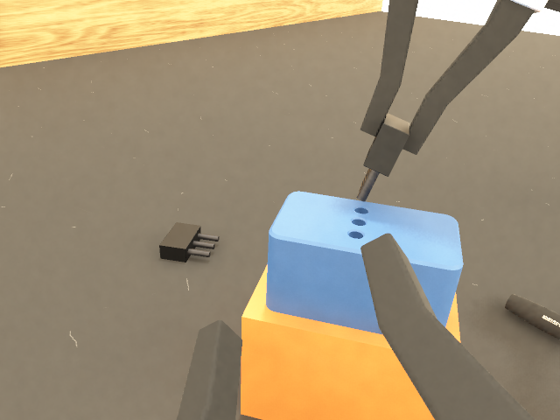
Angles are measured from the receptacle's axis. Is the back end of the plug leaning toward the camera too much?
No
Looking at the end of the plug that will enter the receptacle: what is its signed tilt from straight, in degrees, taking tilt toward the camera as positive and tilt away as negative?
8.6°
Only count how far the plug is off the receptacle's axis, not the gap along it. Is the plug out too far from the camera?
Yes
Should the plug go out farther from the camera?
No
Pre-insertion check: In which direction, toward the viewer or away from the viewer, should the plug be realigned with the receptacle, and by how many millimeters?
Toward the viewer, 25.7 mm
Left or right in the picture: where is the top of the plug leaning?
Right
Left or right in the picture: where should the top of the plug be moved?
Left
